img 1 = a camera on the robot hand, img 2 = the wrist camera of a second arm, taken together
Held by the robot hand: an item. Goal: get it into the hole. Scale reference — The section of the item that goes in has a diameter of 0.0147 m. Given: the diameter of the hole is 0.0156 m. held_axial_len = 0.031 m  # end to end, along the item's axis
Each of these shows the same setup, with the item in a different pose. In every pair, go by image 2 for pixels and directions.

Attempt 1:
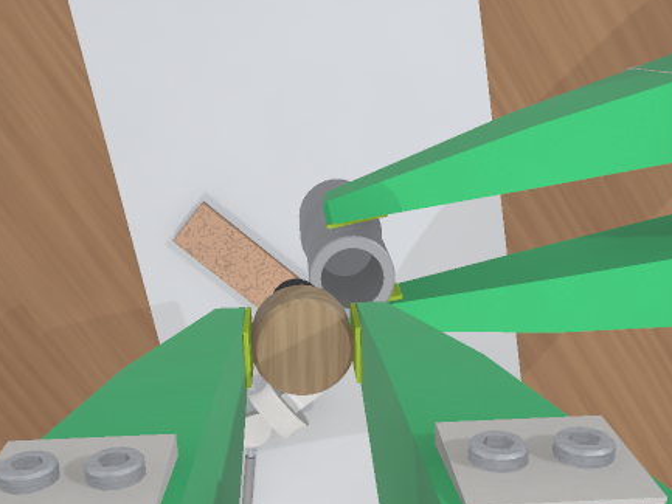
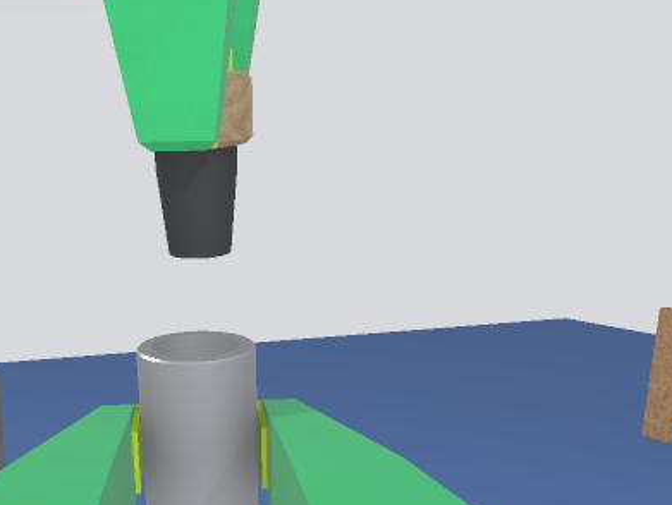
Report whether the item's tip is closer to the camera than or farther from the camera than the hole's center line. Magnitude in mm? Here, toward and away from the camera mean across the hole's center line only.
14.1 mm farther
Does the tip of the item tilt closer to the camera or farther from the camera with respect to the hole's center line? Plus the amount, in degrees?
2.4 degrees farther
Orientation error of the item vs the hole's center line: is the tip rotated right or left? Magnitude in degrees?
0.4 degrees right
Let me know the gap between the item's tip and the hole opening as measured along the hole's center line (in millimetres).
14.1

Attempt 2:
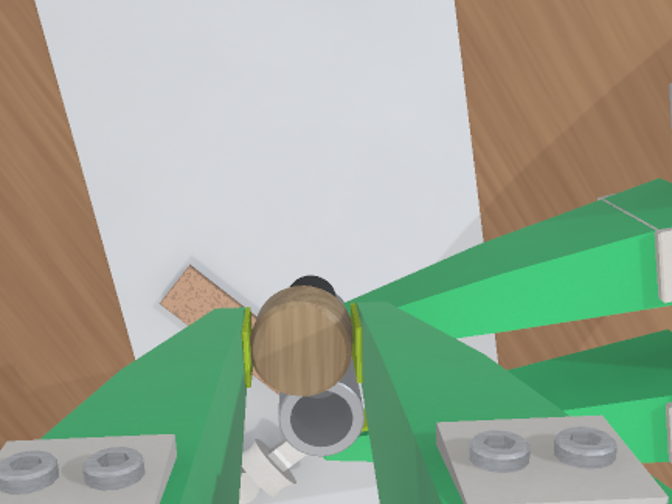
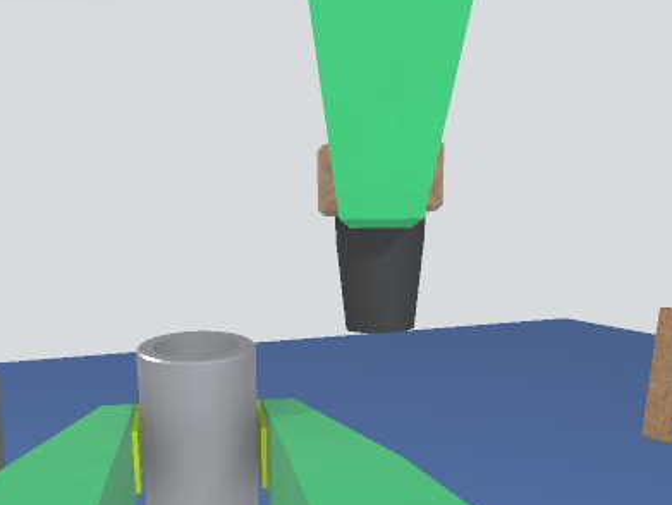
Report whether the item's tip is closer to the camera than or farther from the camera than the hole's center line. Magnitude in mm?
1.0 mm closer
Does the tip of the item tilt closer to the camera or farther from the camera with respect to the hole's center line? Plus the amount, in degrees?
6.1 degrees closer
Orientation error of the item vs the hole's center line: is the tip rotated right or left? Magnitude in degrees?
1.7 degrees right
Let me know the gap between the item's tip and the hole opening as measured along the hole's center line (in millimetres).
3.0

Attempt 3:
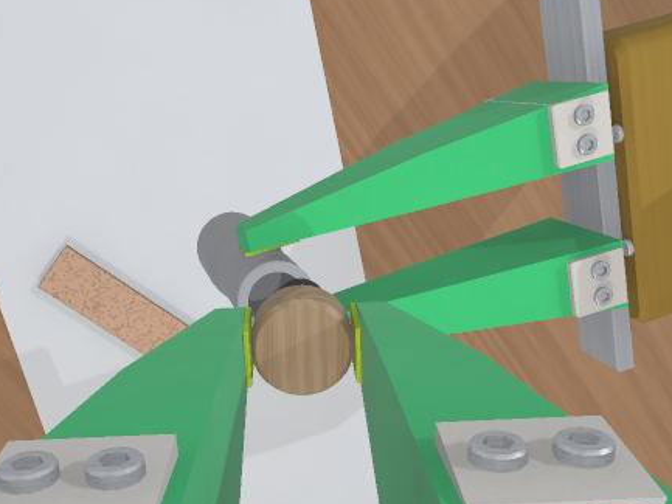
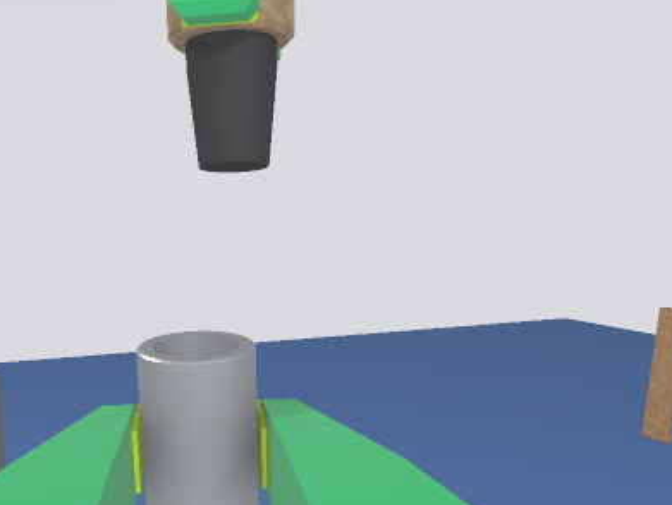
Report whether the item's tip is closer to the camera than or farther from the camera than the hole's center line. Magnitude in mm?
0.7 mm closer
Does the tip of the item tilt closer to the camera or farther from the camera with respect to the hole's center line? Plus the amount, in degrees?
13.3 degrees closer
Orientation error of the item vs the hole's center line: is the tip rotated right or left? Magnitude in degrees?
0.3 degrees left
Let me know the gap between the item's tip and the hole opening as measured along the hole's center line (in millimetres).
30.3

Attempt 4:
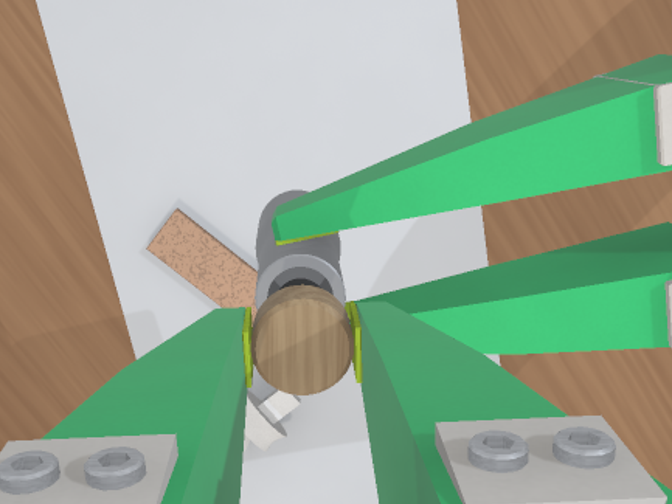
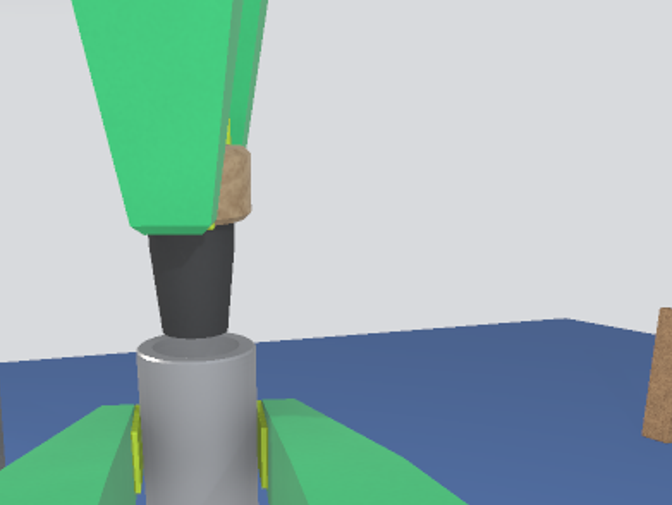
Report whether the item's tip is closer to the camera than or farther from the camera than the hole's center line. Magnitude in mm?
0.0 mm
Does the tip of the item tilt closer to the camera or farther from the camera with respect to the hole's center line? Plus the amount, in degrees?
0.0 degrees
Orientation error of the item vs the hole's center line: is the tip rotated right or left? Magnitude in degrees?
0.0 degrees
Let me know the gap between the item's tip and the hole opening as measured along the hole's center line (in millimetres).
2.8

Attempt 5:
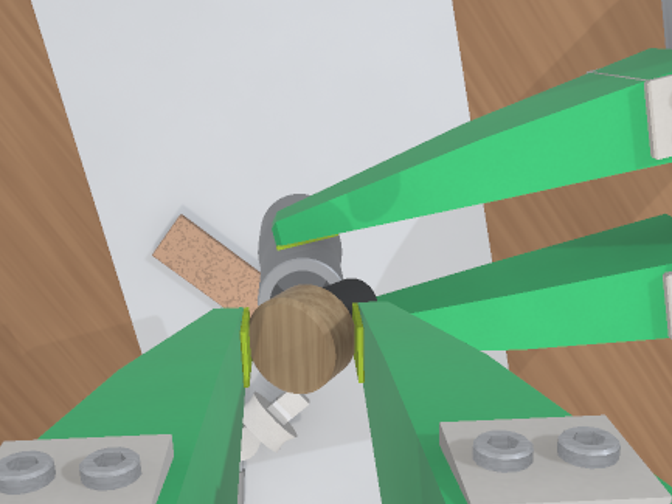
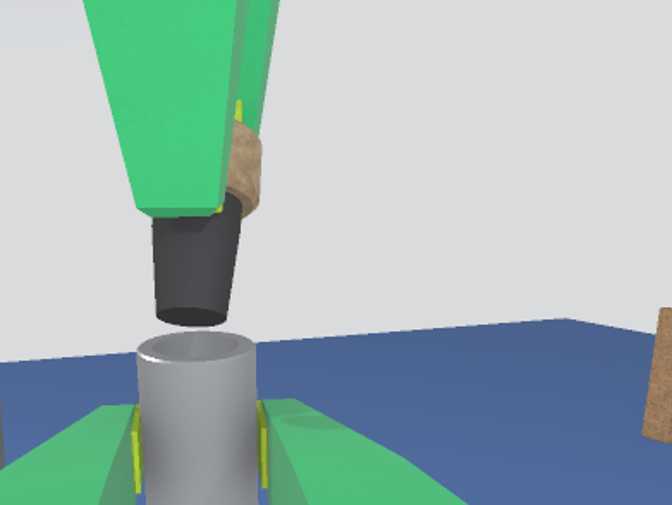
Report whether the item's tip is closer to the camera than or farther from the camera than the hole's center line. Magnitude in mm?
12.0 mm closer
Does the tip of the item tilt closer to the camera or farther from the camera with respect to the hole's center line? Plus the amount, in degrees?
29.6 degrees closer
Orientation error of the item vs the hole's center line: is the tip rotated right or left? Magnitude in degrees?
5.3 degrees left
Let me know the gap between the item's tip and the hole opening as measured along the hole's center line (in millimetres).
8.0
